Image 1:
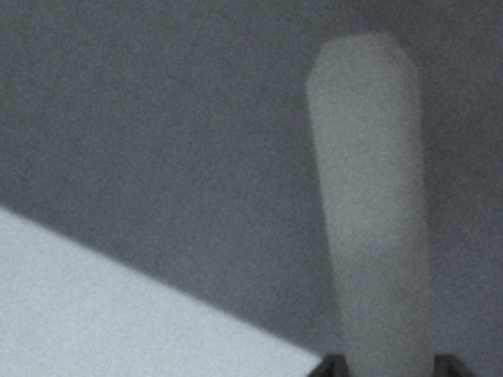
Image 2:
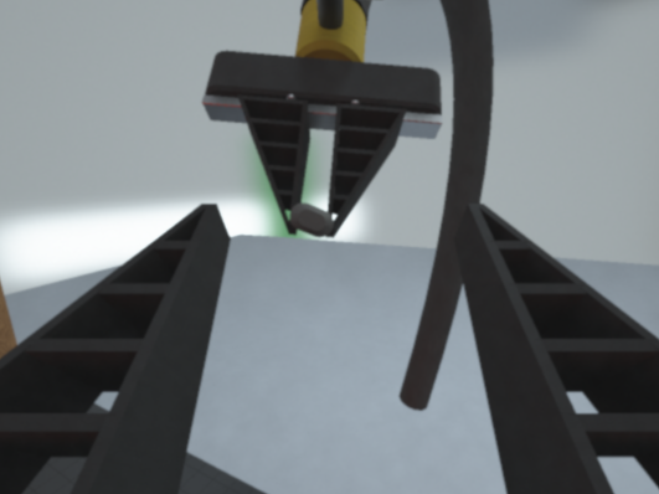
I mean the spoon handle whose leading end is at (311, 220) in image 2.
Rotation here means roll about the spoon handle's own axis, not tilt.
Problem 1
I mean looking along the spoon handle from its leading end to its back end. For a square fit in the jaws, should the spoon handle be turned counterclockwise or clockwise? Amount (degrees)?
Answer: Counterclockwise, 18°
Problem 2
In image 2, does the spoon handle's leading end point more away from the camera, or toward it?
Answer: Toward
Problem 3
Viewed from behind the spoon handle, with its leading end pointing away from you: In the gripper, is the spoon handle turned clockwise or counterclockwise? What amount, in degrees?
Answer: Counterclockwise, 18°
